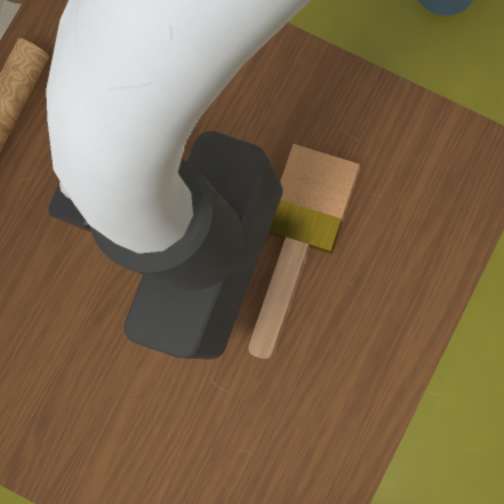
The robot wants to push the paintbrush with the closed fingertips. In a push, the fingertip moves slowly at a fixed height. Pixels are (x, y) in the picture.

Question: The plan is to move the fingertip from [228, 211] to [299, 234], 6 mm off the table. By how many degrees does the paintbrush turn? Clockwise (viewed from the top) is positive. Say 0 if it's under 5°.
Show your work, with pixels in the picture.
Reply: In the picture, it goes mostly right.
The center of mass is at [300, 234].
The push's line passes through the center of mass.
Pushing right, through the center of mass, slides it with almost no turn.
Answer: 0
